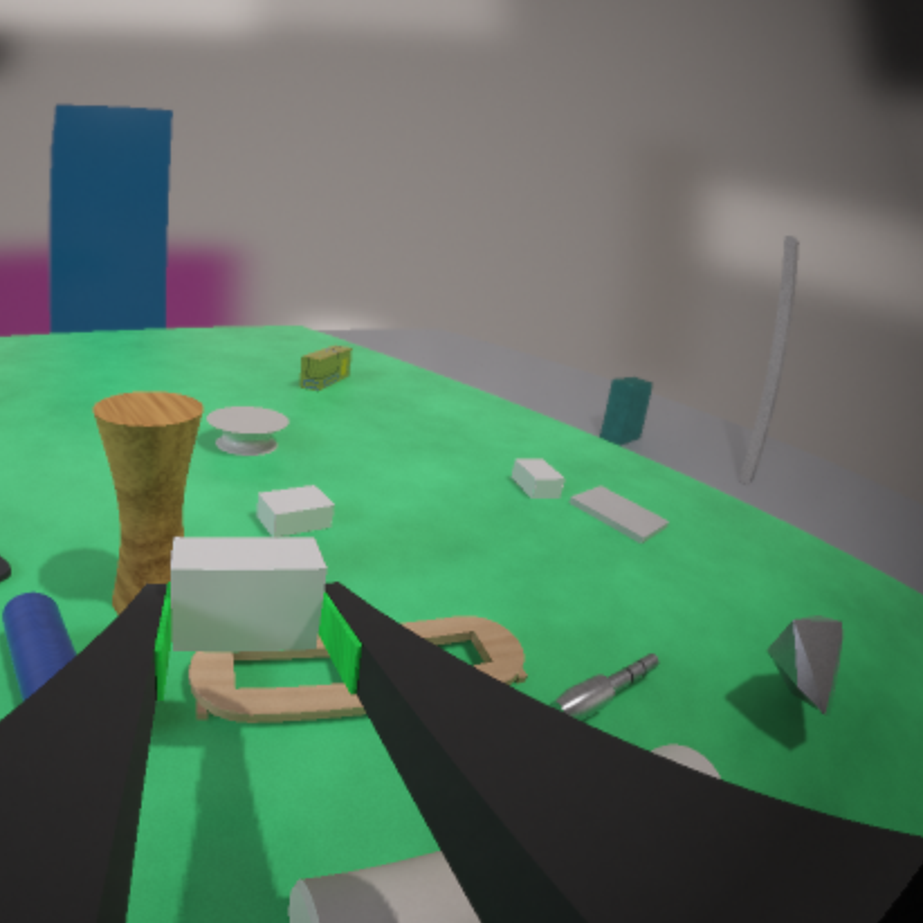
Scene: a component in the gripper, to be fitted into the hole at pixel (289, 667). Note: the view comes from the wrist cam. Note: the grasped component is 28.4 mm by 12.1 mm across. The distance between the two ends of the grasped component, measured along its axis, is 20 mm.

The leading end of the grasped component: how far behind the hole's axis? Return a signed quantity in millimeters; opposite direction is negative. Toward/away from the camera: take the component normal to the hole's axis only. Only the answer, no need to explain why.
-26

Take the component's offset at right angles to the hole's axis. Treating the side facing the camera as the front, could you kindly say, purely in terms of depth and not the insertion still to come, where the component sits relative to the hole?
In front of it

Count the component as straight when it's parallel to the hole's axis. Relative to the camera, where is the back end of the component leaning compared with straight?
Away from the camera

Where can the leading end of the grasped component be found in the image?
[243, 634]

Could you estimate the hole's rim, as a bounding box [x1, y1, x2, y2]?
[232, 646, 348, 688]

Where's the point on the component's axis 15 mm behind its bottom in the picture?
[246, 574]

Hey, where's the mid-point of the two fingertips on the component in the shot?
[243, 602]

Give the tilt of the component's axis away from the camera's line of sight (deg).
51.3

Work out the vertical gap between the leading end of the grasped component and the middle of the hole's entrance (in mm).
37

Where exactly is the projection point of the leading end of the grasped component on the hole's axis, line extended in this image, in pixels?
[302, 568]

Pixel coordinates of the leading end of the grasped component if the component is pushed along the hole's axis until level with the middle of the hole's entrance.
[236, 734]

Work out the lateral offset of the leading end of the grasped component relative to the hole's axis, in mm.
29
